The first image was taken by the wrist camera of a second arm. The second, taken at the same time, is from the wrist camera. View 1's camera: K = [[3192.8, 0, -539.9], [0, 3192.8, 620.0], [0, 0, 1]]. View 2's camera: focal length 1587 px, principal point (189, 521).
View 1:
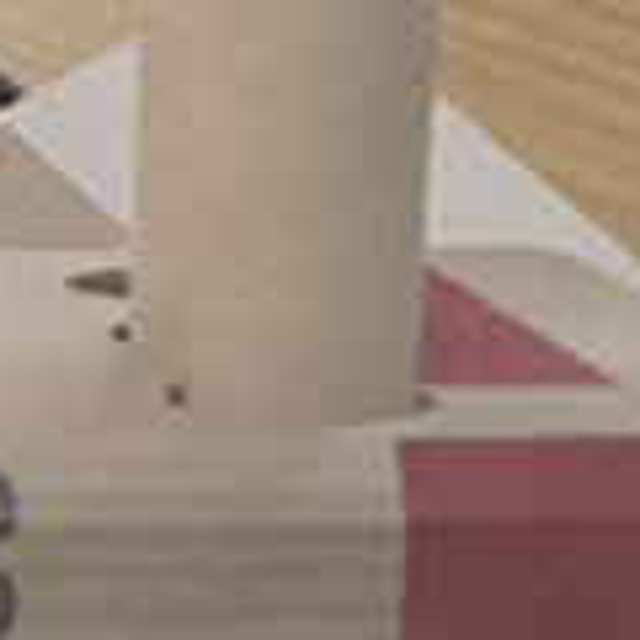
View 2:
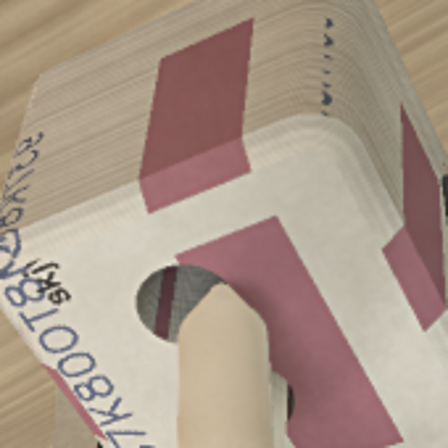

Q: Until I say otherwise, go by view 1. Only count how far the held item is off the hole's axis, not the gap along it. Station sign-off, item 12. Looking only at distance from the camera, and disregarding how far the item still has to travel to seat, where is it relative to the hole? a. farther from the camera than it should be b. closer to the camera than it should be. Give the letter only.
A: a
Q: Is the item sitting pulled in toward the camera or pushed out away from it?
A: Pushed out away from the camera, 1.2 mm.
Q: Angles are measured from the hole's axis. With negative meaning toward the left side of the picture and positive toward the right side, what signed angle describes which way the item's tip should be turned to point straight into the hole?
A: +5°
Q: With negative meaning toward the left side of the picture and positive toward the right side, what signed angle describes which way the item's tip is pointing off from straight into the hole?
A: -5°
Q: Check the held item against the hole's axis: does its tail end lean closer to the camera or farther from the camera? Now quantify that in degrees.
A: 1 deg farther
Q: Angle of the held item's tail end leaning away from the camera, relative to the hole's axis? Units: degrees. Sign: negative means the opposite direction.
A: 1
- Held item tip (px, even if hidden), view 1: (266, 267)
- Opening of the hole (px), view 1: (174, 284)
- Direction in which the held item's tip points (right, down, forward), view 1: [-0.07, 0.96, 0.26]
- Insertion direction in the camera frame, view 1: [0.02, 0.97, 0.26]
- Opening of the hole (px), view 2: (185, 305)
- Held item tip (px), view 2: (221, 292)
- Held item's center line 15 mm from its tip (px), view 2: (224, 389)
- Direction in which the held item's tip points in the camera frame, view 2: [0.00, -0.67, 0.74]
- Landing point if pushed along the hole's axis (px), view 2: (222, 288)
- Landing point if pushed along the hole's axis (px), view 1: (266, 281)
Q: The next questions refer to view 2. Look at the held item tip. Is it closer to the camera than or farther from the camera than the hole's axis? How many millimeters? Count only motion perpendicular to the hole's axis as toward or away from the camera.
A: 2.6 mm closer
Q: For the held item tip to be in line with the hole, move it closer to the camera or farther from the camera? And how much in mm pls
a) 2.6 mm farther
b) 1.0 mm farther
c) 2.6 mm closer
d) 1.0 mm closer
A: a
